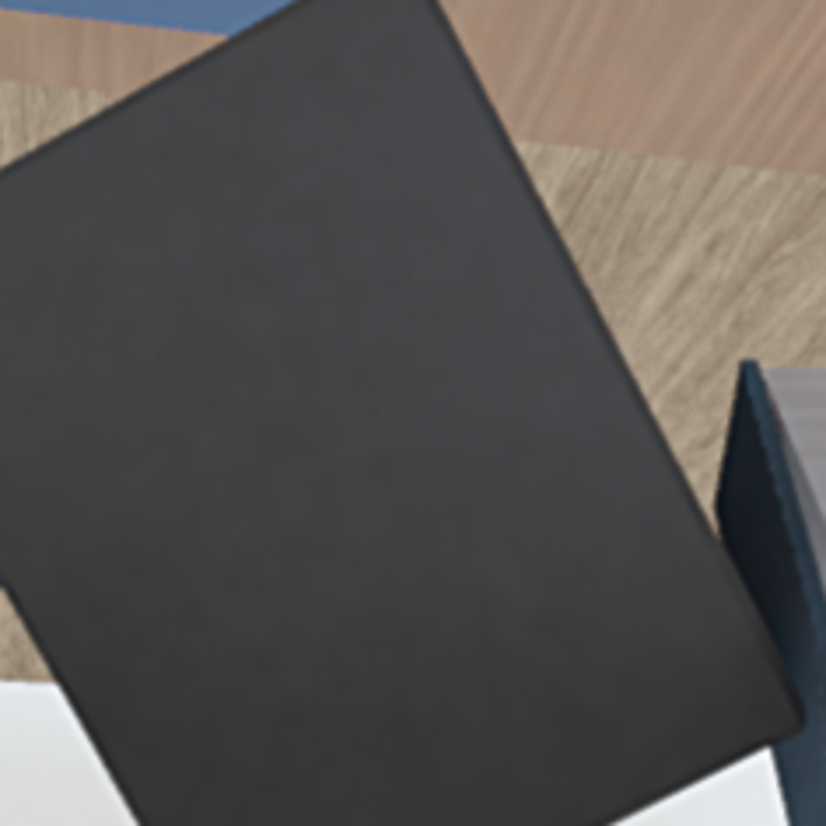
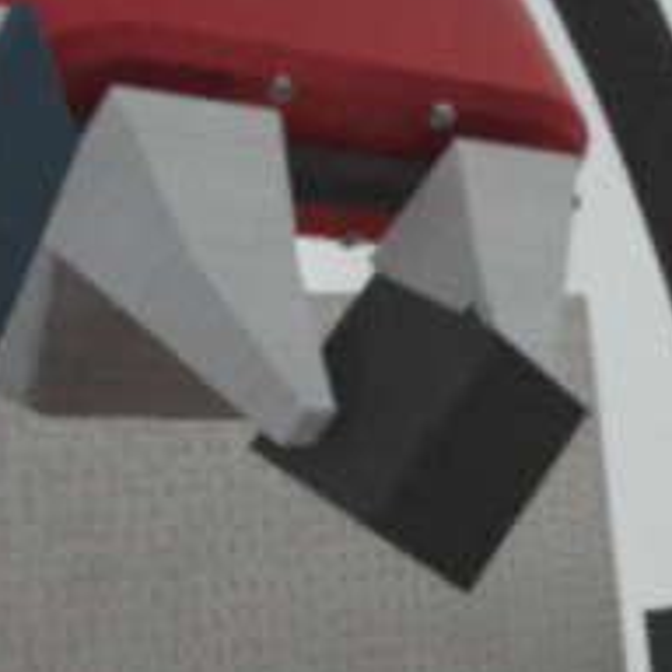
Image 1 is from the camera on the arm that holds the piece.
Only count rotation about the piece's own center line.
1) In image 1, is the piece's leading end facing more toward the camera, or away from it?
away
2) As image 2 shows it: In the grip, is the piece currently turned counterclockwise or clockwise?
clockwise
